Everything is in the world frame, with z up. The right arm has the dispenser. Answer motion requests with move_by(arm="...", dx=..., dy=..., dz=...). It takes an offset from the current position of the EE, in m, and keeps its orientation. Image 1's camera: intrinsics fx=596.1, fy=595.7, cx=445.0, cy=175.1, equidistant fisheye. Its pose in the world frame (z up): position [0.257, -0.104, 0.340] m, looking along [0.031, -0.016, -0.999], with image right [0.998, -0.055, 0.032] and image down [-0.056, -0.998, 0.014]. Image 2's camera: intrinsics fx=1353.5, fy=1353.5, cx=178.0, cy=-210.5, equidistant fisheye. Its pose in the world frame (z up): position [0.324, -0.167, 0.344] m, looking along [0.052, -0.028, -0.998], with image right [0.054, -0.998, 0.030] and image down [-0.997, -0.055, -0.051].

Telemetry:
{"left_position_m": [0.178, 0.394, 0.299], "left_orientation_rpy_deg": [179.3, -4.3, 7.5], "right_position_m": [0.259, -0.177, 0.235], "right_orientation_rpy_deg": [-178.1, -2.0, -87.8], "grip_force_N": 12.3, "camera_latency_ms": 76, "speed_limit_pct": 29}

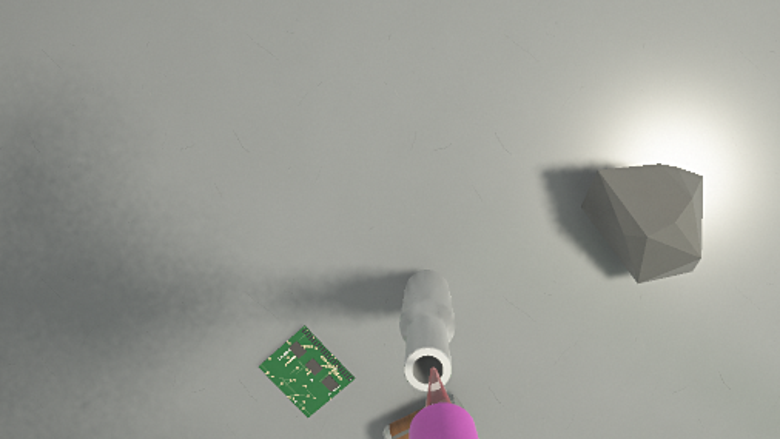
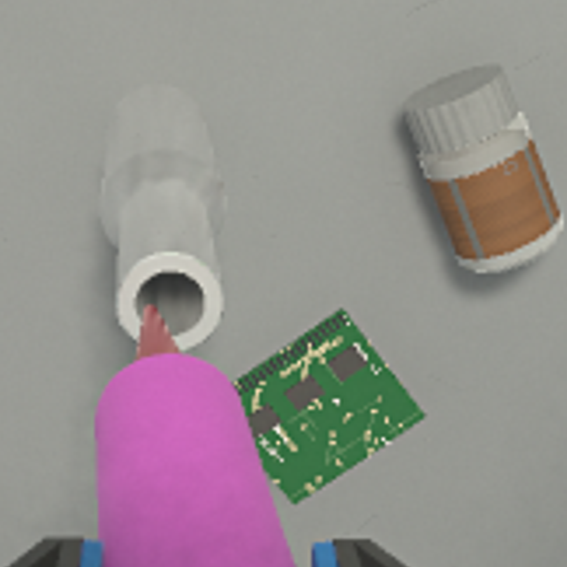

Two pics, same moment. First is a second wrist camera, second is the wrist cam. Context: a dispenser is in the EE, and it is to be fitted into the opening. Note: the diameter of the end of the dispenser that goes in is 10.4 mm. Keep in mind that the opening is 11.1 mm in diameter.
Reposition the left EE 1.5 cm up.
move_by(arm="left", dx=0.000, dy=0.000, dz=0.015)
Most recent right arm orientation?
[-178.1, -2.0, -87.8]
